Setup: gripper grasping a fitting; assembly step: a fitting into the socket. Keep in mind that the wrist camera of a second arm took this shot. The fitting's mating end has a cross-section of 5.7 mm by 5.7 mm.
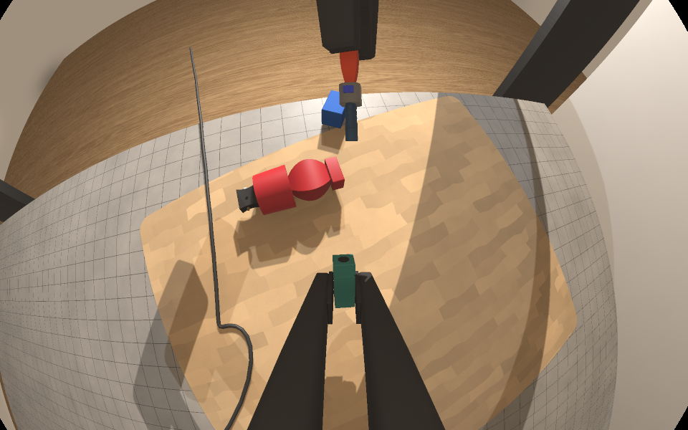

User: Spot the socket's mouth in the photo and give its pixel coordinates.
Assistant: (343, 259)

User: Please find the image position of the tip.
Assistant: (351, 140)

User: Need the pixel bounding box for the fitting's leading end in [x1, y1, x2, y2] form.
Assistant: [345, 140, 357, 141]

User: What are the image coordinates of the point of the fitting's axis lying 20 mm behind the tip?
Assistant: (350, 101)

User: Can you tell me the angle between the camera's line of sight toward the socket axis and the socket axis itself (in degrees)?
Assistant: 59°

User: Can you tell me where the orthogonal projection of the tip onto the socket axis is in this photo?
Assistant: (341, 141)

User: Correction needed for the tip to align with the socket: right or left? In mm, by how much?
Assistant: left, 4.8 mm

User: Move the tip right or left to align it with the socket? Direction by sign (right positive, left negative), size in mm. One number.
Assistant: -4.8

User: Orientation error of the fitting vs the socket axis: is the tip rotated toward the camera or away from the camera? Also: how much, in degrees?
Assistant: toward, 6°
